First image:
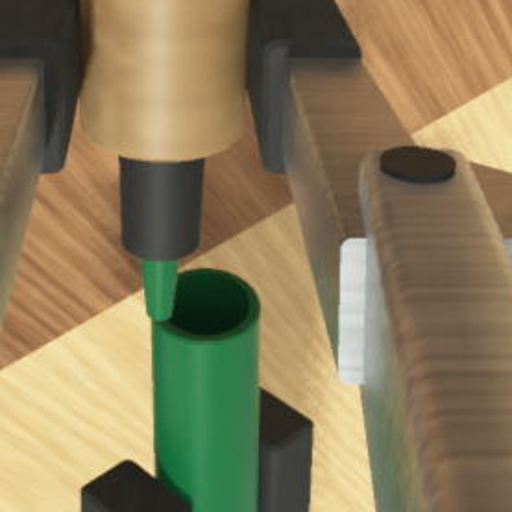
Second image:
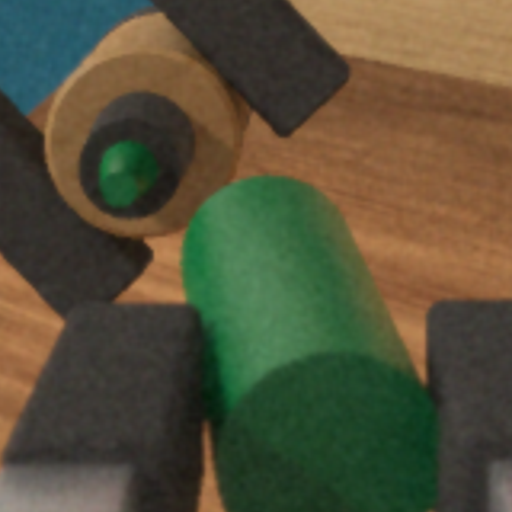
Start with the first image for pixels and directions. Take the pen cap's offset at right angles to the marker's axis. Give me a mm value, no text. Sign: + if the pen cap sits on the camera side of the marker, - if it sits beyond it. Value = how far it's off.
-11.2

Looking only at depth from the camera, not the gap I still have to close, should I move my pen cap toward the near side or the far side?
Toward the near side.

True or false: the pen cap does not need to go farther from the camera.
True

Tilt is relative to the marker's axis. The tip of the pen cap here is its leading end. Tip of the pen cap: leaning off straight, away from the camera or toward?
Toward

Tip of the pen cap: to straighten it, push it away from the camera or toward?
Away

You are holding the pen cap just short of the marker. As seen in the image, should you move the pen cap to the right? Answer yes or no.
No

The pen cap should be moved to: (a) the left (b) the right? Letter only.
a

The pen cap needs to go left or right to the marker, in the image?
Left

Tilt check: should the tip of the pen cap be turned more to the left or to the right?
right

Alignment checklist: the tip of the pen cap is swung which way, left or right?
left
